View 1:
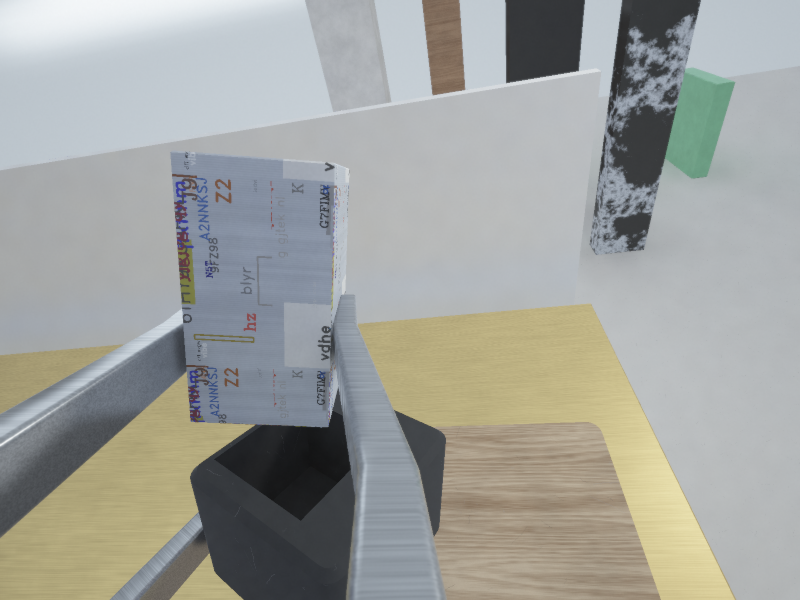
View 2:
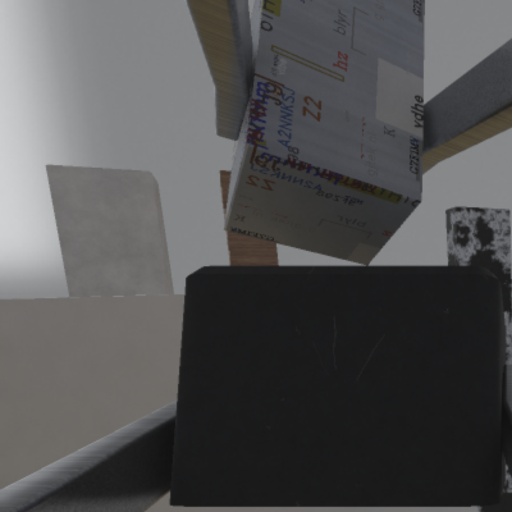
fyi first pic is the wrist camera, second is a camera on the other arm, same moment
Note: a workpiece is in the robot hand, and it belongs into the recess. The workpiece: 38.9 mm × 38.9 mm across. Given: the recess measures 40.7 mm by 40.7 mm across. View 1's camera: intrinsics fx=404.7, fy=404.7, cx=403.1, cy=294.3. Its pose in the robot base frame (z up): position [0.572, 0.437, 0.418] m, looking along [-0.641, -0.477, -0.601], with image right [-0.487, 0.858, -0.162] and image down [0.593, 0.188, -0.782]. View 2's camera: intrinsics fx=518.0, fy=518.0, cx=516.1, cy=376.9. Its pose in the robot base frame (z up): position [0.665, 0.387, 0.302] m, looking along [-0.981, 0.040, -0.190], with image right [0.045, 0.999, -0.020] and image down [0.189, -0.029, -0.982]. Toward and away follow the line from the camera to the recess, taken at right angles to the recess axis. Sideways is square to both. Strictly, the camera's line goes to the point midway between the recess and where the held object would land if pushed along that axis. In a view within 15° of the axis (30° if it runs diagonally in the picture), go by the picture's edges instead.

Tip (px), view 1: (277, 392)
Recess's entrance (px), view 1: (302, 447)
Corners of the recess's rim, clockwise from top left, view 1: (214, 459), (303, 396), (383, 435), (300, 520)
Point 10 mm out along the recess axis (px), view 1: (299, 424)
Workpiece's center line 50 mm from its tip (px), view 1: (276, 242)
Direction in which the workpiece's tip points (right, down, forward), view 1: [-0.07, 0.96, 0.26]
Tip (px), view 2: (319, 217)
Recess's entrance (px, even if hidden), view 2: (347, 299)
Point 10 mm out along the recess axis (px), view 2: (348, 261)
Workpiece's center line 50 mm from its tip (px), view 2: (330, 59)
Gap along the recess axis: 21.1 mm
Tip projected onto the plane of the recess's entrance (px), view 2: (315, 298)
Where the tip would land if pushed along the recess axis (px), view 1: (284, 441)
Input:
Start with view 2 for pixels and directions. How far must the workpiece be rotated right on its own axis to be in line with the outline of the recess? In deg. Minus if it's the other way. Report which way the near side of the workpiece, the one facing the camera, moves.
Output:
-35
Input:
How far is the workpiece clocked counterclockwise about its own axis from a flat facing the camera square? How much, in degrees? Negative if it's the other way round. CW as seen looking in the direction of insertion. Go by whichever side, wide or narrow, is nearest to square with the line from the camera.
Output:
12
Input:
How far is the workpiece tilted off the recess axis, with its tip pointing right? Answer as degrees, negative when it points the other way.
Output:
-1
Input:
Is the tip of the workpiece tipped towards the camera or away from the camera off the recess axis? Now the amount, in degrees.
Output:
Towards, 9°
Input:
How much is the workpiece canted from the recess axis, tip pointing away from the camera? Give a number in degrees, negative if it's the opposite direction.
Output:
-9
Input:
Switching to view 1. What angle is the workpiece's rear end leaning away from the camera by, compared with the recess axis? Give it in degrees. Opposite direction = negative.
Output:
7
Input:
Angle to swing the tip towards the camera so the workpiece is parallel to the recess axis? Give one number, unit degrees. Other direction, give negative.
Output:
-7
